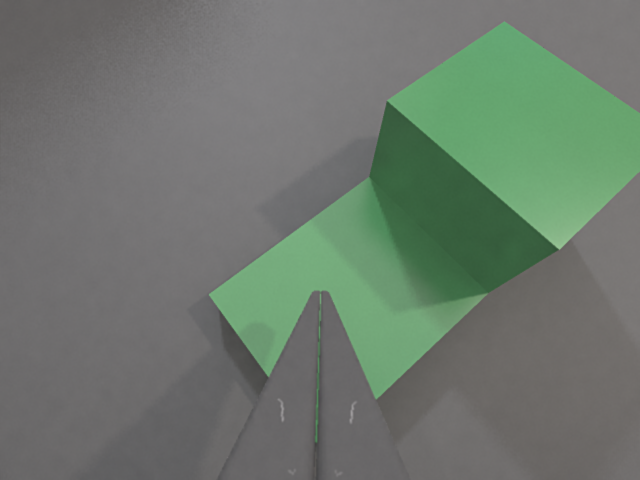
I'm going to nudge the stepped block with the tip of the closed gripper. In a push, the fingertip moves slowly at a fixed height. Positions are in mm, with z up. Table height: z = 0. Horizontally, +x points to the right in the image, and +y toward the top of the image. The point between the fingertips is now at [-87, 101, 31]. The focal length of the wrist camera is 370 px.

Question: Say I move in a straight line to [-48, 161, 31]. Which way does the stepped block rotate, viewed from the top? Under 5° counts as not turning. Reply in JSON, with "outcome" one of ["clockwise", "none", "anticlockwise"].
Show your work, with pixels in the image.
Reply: The push goes from [320, 299] to [443, 111].
In the image, it goes mostly up.
The center of mass is at [451, 203]. Projected to the push's height, it's at [465, 184].
The push's line passes left of the center of mass.
Pushing up, left of the center of mass, turns it clockwise.
Answer: {"outcome": "clockwise"}

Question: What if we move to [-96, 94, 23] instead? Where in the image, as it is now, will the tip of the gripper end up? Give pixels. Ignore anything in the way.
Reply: [283, 334]

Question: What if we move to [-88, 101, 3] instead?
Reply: [315, 320]

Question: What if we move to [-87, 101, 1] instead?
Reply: [319, 321]

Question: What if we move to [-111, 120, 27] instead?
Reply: [232, 235]
